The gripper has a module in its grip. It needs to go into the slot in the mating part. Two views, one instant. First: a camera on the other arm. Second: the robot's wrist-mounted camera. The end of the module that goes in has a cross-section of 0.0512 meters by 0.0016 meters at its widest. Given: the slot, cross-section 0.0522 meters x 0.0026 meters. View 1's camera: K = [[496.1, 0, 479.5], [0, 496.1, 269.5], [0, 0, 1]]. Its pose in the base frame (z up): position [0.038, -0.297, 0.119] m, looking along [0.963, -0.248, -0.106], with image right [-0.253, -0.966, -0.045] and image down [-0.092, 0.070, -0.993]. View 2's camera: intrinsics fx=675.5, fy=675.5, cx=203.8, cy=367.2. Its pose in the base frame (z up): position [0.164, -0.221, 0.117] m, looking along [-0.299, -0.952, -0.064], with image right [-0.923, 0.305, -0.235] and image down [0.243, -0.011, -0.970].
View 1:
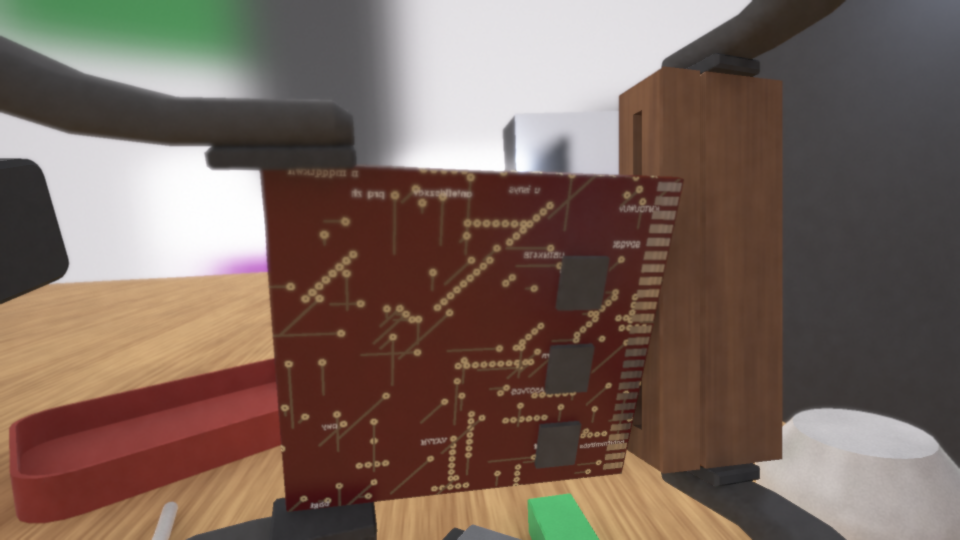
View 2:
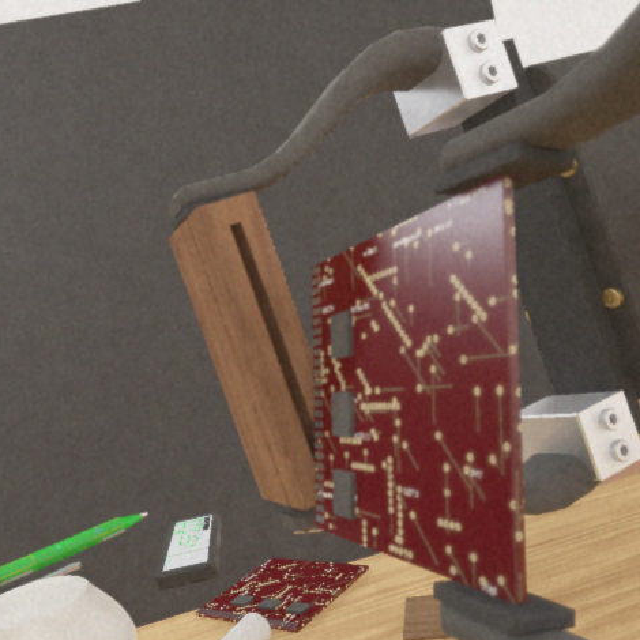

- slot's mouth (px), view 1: [637, 269]
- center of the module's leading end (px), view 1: [647, 340]
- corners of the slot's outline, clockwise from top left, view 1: [633, 114], [641, 109], [641, 430], [633, 425]
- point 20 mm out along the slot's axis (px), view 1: [523, 269]
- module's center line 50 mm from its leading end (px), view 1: [314, 355]
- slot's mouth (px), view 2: [280, 349]
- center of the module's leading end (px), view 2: [317, 395]
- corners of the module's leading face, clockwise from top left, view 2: [311, 270], [318, 270], [322, 523], [315, 524]
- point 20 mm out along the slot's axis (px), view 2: [327, 336]
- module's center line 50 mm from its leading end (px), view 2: [487, 386]
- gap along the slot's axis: 0.6 mm
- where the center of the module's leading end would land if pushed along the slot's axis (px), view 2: [315, 395]
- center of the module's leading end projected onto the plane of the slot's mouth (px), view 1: [650, 340]
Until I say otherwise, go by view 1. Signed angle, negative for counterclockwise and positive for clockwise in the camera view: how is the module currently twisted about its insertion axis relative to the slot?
20°
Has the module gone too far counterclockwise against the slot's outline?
No
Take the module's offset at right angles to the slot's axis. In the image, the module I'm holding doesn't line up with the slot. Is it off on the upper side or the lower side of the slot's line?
lower
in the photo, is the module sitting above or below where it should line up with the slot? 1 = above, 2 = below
2
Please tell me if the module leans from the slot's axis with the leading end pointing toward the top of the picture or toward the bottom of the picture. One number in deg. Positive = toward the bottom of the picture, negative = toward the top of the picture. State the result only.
0
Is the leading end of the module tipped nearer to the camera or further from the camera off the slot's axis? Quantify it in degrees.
nearer, 1 deg
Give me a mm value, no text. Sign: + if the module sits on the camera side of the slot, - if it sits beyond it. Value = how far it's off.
2.9
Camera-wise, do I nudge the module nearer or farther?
farther
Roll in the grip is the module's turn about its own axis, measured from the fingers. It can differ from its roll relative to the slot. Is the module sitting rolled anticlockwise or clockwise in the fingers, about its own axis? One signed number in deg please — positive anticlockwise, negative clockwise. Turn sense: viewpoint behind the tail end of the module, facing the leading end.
0
